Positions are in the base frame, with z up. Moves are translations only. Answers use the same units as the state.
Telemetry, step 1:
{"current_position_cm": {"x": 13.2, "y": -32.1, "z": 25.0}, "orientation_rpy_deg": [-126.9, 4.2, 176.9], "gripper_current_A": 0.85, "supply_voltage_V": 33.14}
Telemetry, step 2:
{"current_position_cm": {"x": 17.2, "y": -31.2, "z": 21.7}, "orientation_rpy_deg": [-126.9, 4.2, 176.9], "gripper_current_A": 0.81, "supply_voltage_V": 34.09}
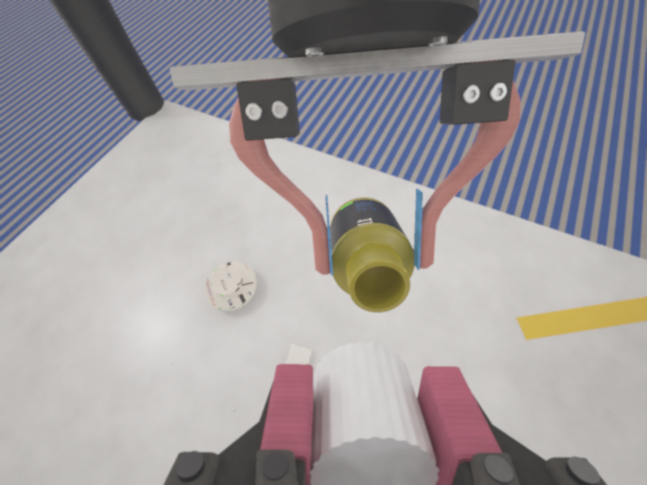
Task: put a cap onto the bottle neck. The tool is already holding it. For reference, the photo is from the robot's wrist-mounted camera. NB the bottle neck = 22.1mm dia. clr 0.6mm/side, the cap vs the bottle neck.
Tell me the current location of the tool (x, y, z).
{"x": 17.2, "y": -31.2, "z": 21.7}

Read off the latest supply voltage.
34.09 V

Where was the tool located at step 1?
{"x": 13.2, "y": -32.1, "z": 25.0}
